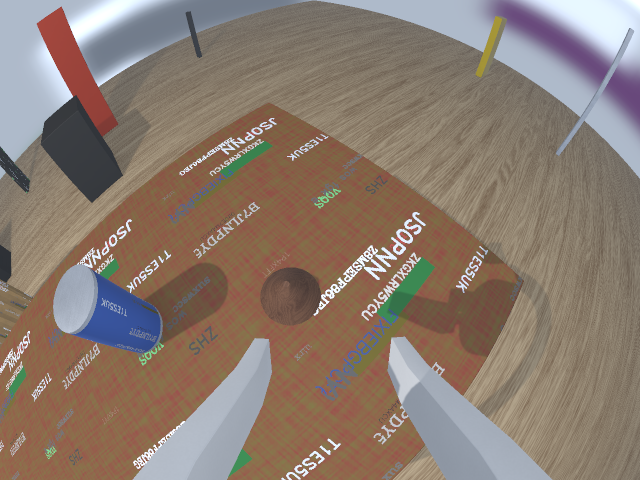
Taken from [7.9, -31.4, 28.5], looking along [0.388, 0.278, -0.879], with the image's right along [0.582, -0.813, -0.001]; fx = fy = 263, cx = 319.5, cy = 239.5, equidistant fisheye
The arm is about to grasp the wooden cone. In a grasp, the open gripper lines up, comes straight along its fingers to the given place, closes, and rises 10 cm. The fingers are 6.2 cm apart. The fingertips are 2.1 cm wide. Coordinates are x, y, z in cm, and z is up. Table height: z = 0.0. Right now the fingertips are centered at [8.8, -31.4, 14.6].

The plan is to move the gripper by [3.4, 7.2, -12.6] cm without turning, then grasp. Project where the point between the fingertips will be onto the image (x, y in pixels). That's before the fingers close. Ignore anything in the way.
[288, 297]

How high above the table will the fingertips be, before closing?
2.0 cm

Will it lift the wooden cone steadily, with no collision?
No.

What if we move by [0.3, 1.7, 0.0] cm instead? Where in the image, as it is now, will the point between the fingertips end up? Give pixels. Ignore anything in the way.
[307, 334]

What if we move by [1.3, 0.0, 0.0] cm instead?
[344, 337]

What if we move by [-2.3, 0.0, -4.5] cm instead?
[308, 387]

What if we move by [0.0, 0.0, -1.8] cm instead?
[329, 359]

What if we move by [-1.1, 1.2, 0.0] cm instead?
[298, 362]

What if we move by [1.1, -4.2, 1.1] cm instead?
[414, 382]

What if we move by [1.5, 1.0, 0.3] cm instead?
[332, 322]

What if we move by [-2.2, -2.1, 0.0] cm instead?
[339, 413]
